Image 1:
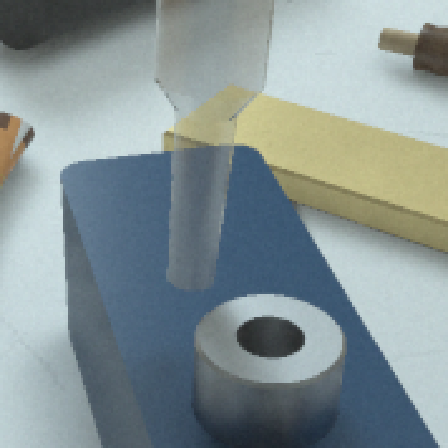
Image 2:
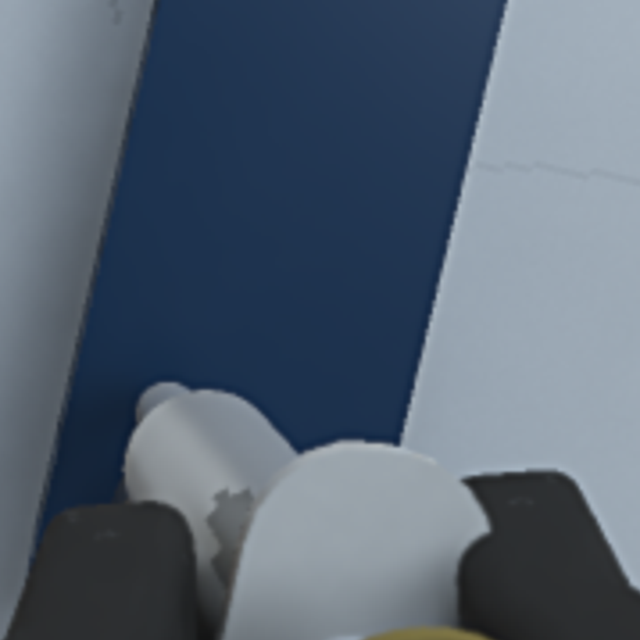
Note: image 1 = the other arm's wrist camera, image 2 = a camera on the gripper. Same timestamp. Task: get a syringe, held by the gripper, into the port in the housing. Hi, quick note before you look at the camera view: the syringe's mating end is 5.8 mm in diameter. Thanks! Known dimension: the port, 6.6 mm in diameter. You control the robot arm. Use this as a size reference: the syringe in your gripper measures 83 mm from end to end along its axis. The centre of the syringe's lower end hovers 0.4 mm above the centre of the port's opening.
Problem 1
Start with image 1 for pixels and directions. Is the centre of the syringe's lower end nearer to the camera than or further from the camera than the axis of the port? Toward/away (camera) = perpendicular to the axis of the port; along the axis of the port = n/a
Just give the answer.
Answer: Further
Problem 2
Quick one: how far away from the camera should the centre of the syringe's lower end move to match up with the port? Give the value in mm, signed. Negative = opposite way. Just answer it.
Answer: -8.2
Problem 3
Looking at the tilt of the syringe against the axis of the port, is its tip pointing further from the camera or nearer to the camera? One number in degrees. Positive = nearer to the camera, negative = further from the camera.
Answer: 6
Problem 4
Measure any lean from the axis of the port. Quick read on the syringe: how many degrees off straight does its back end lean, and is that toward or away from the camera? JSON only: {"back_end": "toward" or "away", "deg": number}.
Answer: {"back_end": "away", "deg": 6}
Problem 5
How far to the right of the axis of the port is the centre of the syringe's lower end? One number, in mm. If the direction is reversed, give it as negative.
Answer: -8.1
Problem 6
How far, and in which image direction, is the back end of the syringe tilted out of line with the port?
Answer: 3° to the right
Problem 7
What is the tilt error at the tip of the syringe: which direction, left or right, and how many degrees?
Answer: Left, 3°
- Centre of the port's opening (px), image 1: (270, 336)
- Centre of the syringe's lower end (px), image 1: (190, 279)
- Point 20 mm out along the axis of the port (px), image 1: (285, 149)
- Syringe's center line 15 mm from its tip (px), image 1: (203, 139)
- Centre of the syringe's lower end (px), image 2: (167, 413)
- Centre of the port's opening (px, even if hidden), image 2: (203, 554)
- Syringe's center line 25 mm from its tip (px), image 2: (211, 480)
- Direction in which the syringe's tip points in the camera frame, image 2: [-0.25, -0.05, 0.97]
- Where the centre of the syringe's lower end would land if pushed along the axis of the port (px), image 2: (166, 411)
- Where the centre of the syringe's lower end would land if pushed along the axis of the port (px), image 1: (190, 282)
